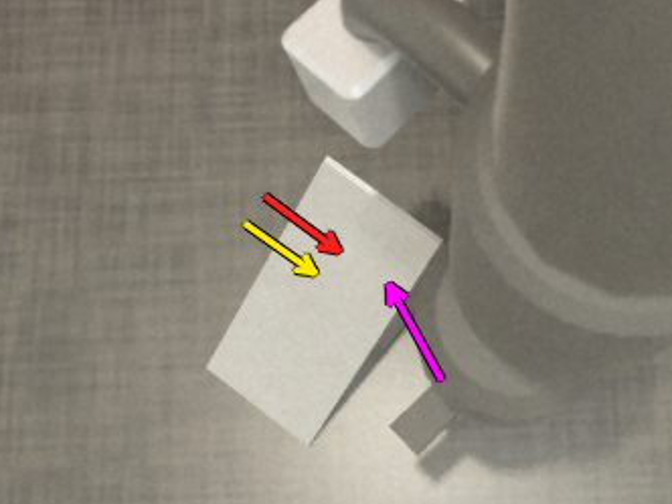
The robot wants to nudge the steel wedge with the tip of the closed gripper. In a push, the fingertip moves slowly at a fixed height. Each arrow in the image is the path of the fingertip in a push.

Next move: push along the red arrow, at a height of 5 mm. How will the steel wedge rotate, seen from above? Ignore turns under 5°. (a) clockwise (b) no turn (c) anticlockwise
a

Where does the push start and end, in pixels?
From (266, 197) to (337, 250)
